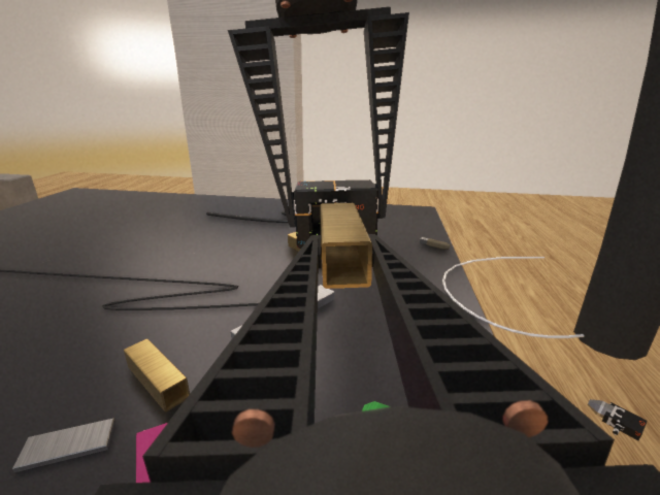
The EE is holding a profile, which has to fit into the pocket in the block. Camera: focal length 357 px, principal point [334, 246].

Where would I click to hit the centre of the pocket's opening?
[328, 221]
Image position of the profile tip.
[337, 220]
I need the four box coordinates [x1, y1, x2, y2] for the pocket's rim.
[310, 204, 345, 237]
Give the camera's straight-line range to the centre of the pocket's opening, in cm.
22.6 cm
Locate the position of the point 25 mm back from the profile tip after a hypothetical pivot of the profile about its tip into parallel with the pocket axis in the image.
[339, 234]
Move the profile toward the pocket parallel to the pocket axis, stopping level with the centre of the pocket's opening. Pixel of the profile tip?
[336, 211]
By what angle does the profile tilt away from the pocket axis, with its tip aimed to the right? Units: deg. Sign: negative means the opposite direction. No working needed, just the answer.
-1
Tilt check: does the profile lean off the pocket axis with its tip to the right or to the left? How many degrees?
1° left
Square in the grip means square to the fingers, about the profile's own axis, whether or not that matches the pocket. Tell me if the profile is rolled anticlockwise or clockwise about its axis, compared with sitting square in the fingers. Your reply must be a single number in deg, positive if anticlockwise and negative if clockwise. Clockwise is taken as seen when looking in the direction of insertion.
0
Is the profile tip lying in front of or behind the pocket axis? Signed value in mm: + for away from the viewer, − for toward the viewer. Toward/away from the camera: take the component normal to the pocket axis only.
-5.8
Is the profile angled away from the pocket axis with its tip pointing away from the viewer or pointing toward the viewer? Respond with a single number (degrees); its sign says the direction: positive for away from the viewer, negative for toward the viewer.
1
